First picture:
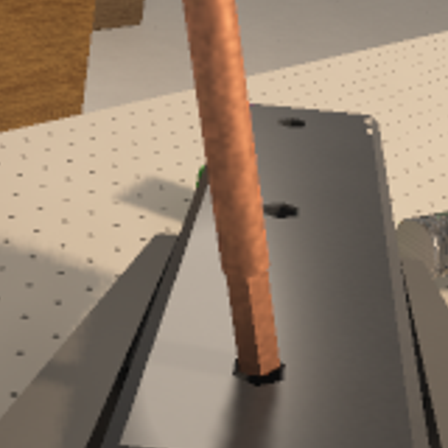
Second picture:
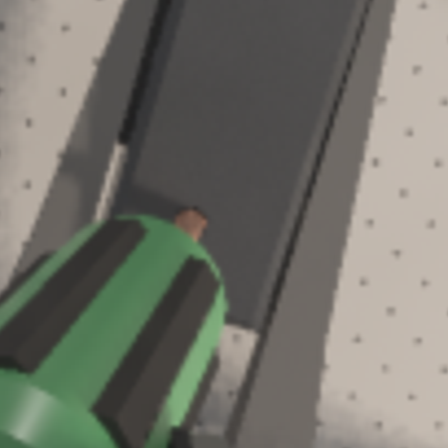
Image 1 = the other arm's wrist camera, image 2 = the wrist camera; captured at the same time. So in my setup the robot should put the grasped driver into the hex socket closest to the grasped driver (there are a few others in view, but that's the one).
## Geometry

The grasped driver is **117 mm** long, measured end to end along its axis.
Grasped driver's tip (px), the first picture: (259, 365)
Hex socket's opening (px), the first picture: (259, 369)
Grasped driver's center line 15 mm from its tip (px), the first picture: (238, 215)
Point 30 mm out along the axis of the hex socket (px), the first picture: (288, 53)
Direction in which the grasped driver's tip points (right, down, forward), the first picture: [0.11, 0.95, 0.29]
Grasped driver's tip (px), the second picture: (191, 222)
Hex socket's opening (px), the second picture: (190, 222)
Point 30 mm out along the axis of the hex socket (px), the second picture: (204, 279)
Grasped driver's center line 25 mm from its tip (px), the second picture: (165, 259)
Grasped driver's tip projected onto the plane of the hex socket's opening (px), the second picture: (190, 222)
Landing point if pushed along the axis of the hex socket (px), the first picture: (259, 369)

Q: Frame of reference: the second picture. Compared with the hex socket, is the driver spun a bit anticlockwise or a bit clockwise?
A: anticlockwise

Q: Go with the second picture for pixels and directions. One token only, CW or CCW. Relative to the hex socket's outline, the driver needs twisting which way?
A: CW

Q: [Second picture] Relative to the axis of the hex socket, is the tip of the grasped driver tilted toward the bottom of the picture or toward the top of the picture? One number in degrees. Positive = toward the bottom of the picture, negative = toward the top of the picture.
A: 3

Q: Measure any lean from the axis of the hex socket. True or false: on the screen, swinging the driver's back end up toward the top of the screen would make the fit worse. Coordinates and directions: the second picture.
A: True

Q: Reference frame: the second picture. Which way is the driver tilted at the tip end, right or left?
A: Right

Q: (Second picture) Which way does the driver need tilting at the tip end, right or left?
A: Left

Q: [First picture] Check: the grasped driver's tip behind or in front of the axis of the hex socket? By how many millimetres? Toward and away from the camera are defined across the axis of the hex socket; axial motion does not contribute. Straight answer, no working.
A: 0 mm
